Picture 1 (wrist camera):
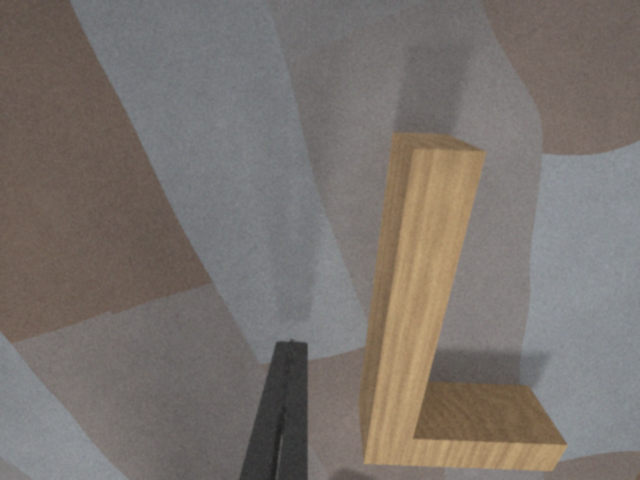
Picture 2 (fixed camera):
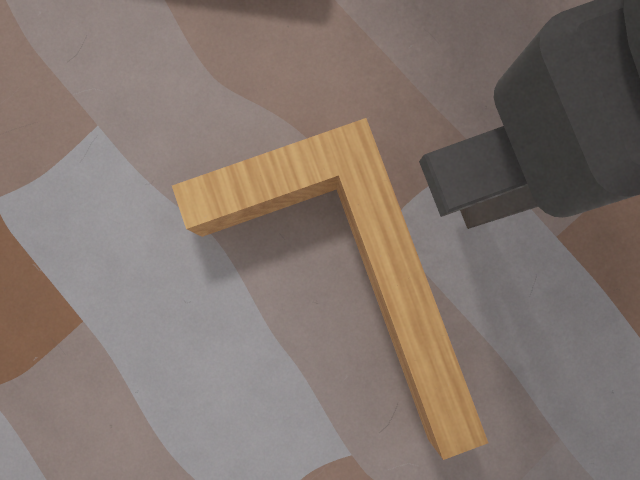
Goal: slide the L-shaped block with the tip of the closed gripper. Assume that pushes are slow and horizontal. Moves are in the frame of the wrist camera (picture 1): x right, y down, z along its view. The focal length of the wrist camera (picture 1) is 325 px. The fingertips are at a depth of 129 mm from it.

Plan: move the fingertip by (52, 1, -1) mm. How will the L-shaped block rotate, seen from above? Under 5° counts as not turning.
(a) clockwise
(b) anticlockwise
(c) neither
c
